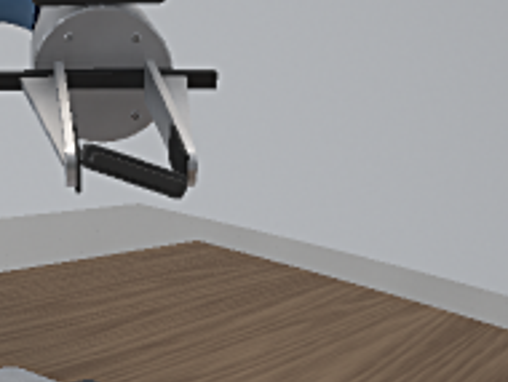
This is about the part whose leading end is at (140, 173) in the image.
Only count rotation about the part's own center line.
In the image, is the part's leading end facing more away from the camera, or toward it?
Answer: toward

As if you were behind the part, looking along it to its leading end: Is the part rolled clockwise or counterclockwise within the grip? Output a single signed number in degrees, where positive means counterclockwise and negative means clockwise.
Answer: 19
